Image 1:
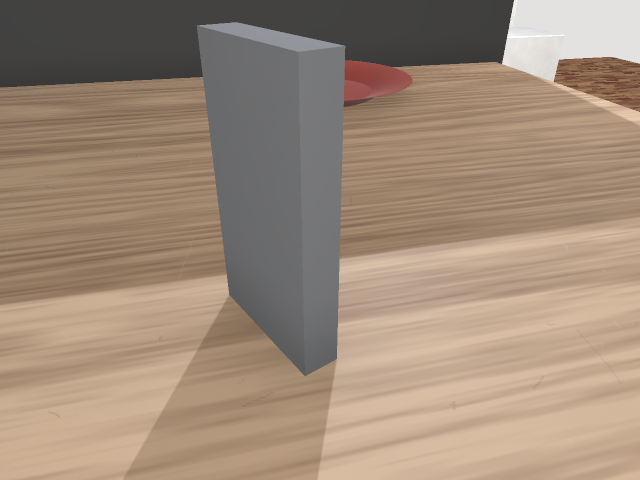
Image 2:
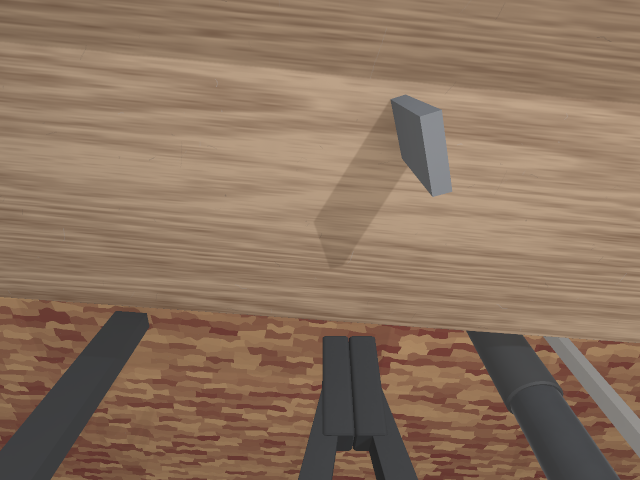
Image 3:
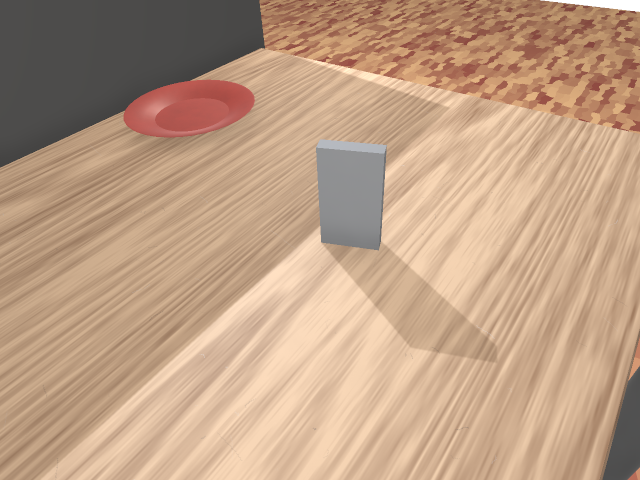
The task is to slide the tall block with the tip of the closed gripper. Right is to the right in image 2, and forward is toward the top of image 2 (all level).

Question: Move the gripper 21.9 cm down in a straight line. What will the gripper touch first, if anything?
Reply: Nothing
